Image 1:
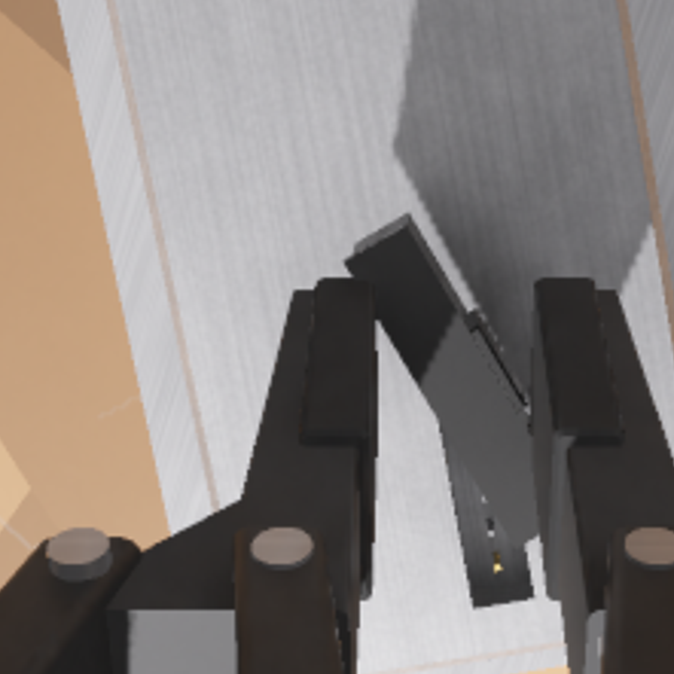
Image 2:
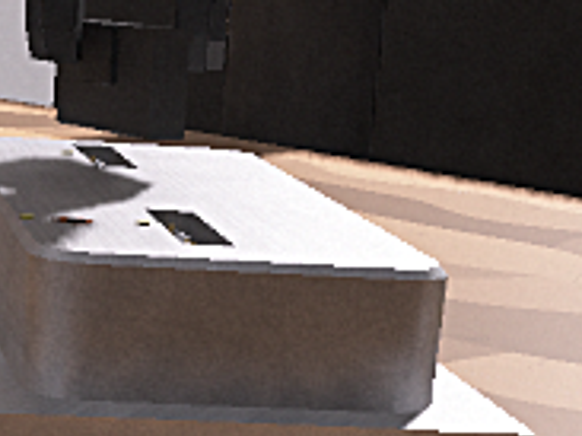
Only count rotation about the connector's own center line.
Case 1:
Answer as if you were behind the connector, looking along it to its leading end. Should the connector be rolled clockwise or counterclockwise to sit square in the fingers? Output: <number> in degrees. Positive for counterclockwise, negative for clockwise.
-30
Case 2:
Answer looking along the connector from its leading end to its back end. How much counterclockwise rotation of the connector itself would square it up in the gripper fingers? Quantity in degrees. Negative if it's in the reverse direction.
+30
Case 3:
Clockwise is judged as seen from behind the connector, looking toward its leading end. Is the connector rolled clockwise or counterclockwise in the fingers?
Counterclockwise
